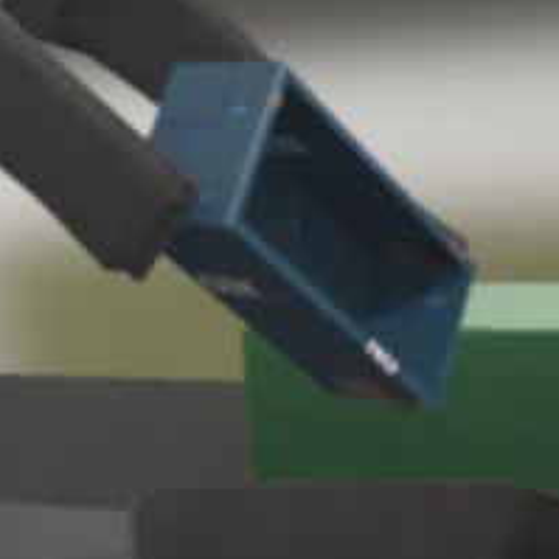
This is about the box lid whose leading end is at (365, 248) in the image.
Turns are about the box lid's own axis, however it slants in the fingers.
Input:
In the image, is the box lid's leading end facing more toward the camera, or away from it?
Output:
toward
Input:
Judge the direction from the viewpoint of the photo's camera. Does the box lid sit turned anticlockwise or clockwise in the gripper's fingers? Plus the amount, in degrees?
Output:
clockwise, 21°
